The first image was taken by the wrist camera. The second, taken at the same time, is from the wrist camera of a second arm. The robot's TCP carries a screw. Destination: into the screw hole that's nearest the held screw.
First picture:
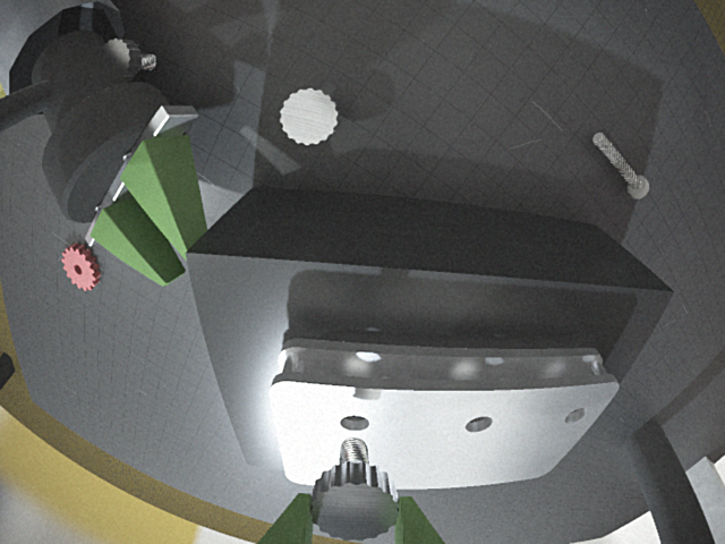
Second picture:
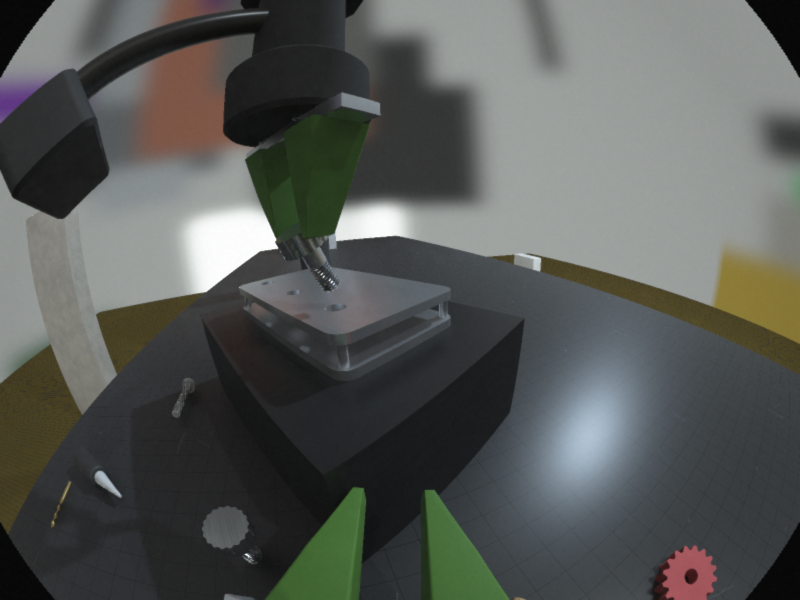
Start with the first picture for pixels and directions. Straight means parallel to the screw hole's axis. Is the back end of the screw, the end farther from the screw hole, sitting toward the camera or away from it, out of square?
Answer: Toward the camera

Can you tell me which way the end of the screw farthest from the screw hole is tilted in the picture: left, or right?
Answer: Right

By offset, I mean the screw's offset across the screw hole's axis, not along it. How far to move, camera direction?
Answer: 1.0 mm away from the camera.

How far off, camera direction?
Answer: 1.0 mm too close to the camera.
